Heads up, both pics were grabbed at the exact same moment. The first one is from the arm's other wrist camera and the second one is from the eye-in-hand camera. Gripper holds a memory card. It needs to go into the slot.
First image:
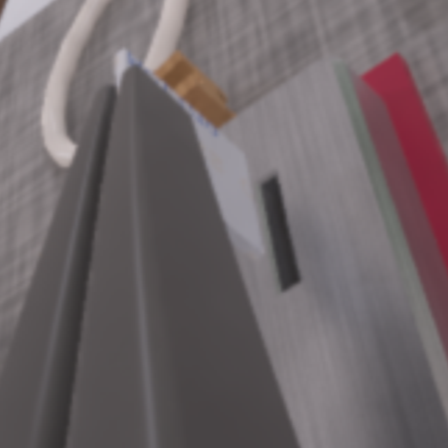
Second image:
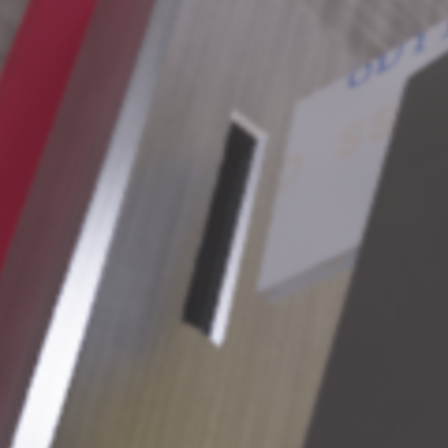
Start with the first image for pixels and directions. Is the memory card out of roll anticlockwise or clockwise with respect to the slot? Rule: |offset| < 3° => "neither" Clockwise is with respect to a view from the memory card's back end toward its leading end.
neither

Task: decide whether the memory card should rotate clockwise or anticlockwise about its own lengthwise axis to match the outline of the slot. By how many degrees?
0°

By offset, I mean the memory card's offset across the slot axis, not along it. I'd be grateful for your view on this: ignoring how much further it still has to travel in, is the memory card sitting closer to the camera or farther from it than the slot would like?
closer
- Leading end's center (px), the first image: (249, 205)
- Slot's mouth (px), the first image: (276, 228)
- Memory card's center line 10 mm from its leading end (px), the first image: (211, 173)
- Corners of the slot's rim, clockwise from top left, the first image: (257, 183), (274, 172), (298, 279), (279, 291)
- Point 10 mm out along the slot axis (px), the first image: (240, 197)
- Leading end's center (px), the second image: (283, 199)
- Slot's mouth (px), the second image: (226, 221)
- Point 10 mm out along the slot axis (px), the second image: (295, 185)
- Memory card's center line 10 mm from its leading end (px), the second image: (356, 161)
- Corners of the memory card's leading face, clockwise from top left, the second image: (295, 104), (309, 115), (270, 304), (254, 294)
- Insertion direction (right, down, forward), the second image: [-0.77, 0.38, 0.51]
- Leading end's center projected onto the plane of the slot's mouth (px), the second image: (227, 227)
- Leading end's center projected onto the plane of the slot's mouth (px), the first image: (278, 230)
